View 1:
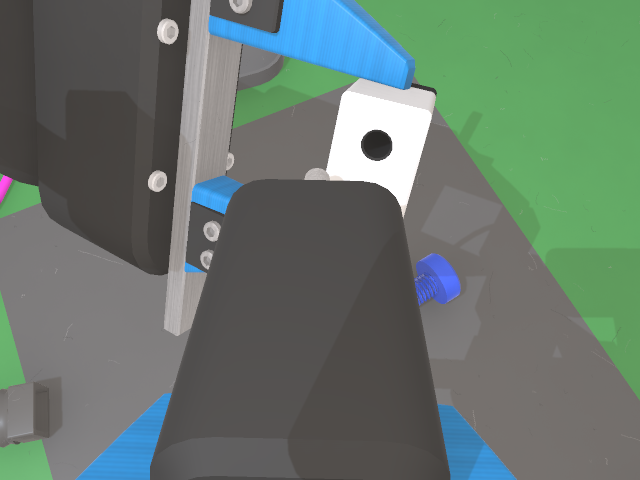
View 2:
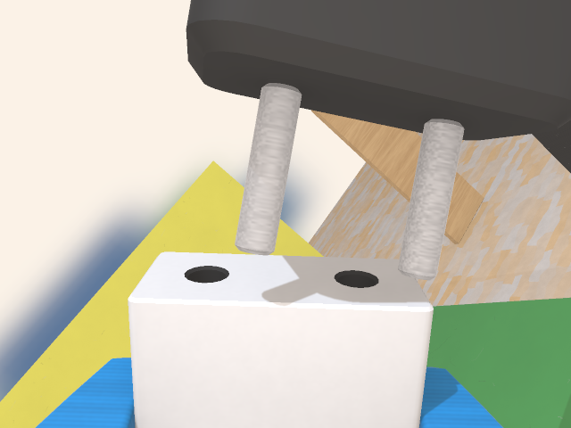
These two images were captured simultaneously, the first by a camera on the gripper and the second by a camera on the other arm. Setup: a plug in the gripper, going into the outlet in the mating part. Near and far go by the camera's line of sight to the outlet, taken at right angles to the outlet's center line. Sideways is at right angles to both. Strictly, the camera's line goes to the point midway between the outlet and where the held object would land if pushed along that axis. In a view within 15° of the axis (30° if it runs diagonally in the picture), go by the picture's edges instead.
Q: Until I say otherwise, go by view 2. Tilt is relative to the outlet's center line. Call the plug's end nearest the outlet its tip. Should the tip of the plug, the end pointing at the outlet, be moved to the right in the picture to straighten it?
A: Yes

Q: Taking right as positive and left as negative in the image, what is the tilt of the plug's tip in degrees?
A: -7°

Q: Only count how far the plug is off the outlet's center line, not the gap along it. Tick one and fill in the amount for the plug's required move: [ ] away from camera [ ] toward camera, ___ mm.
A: Away from camera, 6.6 mm

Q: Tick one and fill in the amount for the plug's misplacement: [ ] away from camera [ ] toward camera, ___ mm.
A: Toward camera, 6.6 mm

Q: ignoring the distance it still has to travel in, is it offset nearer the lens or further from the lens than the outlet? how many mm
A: nearer the lens, 6.6 mm

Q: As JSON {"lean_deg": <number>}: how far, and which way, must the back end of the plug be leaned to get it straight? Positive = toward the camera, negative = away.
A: {"lean_deg": 14}

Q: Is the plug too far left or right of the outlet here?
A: right
